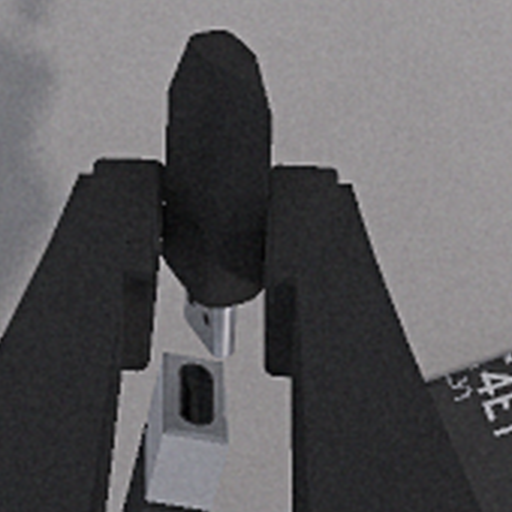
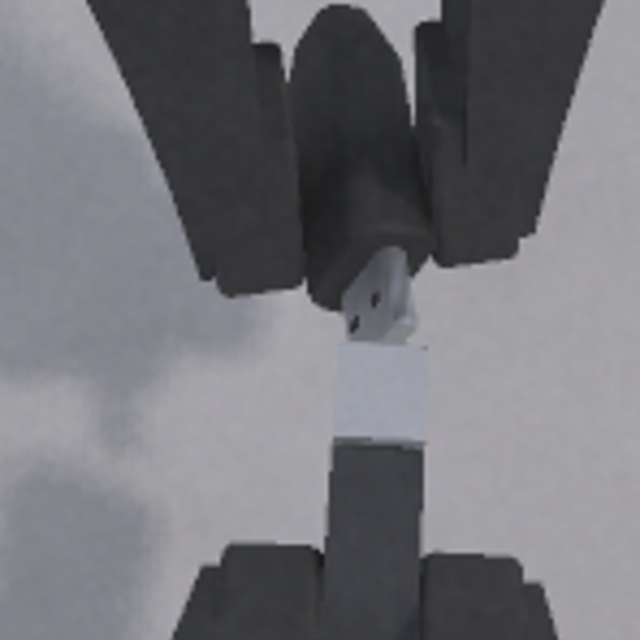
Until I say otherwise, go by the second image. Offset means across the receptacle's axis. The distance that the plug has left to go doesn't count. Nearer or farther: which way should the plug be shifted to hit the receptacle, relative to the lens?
Nearer
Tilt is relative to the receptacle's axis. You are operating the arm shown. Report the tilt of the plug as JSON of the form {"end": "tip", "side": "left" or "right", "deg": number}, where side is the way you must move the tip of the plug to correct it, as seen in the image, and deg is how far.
{"end": "tip", "side": "left", "deg": 11}
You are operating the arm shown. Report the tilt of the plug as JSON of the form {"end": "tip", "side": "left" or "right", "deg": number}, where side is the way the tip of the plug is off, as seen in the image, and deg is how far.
{"end": "tip", "side": "right", "deg": 11}
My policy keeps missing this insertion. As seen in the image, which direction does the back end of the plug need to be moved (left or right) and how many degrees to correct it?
Right, 11 degrees
